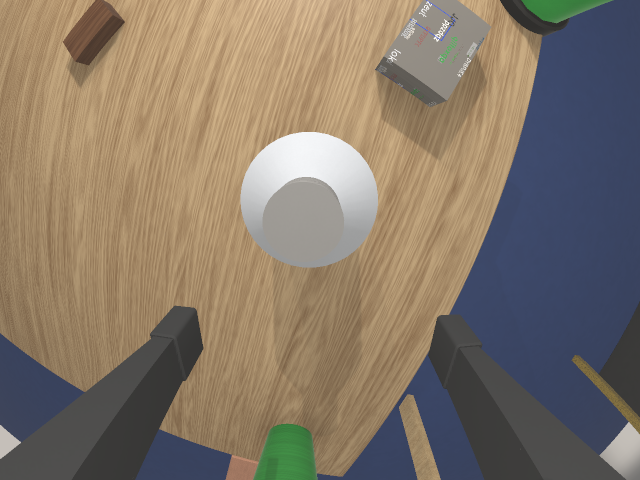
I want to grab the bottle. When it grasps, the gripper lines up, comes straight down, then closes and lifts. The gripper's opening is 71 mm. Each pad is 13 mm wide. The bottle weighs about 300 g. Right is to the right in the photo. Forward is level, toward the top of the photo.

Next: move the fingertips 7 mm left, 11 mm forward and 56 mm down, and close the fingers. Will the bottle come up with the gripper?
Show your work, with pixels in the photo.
Open fingertips: (227, 241) and (381, 246)
Their height above the table: 119 mm
Way in: clear.
The fingers overlap it by 30 mm from their tips.
They meet a corner or a slope.
That's too steep for friction to hold.
Answer: No
